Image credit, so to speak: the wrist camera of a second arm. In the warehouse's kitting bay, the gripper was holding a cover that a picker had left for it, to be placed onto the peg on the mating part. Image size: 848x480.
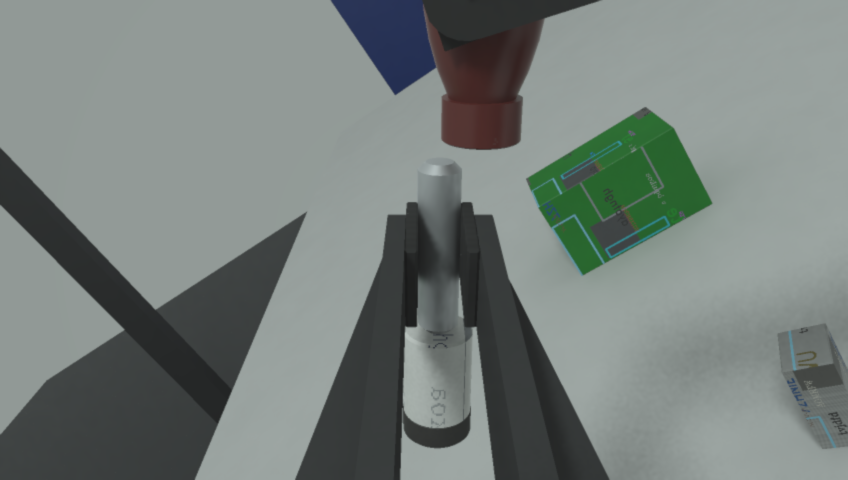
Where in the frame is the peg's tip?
(439, 161)
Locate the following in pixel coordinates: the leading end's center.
(480, 140)
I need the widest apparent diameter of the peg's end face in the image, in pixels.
28 px
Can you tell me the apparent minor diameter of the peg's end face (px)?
8 px
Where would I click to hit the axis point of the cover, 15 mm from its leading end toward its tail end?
(483, 65)
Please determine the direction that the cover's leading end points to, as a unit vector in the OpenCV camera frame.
[0.00, 0.92, 0.39]
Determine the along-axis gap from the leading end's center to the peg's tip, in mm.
4.7 mm
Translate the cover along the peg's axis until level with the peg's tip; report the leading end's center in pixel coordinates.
(479, 162)
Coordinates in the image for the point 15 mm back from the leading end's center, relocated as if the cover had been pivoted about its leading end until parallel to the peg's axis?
(483, 65)
